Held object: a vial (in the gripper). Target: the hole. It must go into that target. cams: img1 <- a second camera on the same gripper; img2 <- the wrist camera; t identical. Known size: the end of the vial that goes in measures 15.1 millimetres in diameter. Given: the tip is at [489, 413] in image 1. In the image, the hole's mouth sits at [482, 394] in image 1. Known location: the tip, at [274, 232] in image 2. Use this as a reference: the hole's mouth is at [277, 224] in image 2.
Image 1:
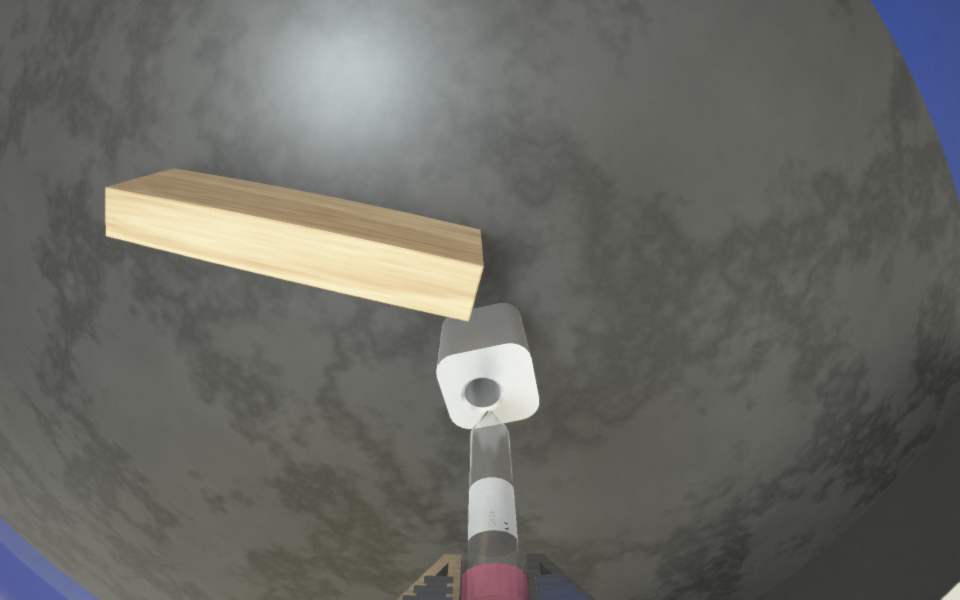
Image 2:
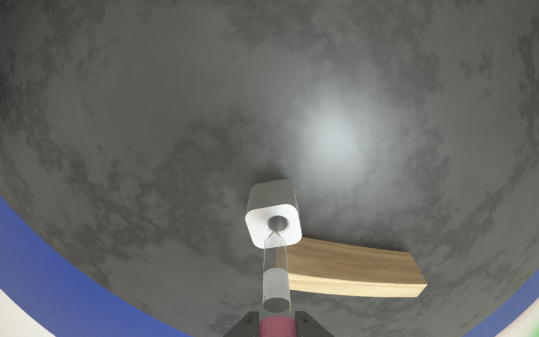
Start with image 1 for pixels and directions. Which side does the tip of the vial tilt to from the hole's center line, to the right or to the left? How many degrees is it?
right, 1°

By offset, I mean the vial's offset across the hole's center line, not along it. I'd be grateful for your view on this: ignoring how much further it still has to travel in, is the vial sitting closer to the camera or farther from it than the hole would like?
farther

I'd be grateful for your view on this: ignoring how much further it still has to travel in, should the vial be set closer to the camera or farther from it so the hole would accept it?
closer
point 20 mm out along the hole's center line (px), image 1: [484, 423]
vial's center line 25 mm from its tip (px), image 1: [490, 454]
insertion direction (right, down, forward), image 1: [-0.02, -0.39, 0.92]
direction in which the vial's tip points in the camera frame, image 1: [0.00, -0.40, 0.92]
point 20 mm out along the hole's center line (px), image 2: [277, 241]
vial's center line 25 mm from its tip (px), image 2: [275, 255]
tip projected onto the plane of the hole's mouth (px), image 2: [274, 223]
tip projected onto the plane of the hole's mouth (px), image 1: [488, 398]

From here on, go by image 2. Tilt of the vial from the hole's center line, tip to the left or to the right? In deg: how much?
left, 1°
